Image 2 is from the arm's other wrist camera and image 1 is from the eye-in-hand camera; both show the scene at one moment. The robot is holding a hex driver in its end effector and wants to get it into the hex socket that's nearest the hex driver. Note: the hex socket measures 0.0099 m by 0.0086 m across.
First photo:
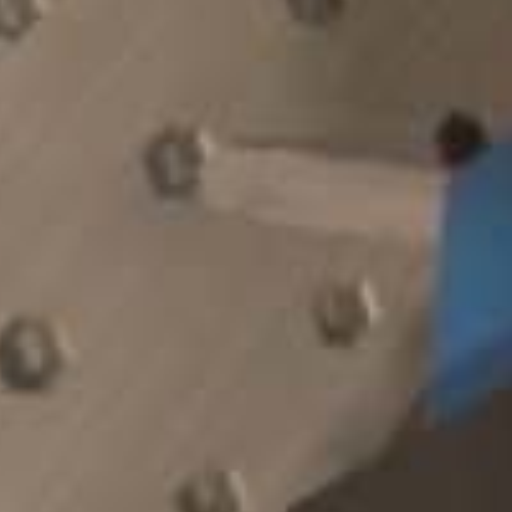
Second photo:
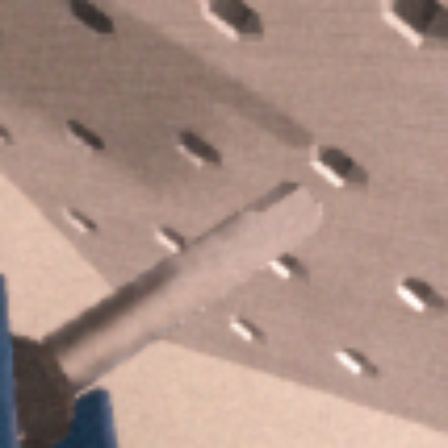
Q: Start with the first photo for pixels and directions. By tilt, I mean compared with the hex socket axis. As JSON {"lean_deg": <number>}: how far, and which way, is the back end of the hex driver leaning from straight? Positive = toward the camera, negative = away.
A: {"lean_deg": -17}
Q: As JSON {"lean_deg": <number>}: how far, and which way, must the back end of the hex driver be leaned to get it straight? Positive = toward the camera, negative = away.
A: {"lean_deg": 17}
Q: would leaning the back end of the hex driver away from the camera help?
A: no
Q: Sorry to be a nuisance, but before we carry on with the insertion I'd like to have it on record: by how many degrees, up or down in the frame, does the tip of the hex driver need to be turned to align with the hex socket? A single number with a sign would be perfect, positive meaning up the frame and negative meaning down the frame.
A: -13°
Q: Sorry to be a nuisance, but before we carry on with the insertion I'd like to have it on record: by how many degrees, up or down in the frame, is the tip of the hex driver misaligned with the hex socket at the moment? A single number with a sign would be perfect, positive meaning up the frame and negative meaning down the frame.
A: +13°
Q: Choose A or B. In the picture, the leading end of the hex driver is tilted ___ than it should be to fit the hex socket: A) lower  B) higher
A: B
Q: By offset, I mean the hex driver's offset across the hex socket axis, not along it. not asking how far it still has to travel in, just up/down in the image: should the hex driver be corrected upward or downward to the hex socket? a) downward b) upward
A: b
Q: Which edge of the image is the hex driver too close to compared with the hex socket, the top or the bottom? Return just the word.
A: bottom
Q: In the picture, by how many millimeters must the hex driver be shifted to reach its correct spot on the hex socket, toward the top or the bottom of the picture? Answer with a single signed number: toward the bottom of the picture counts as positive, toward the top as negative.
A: -3.1 mm
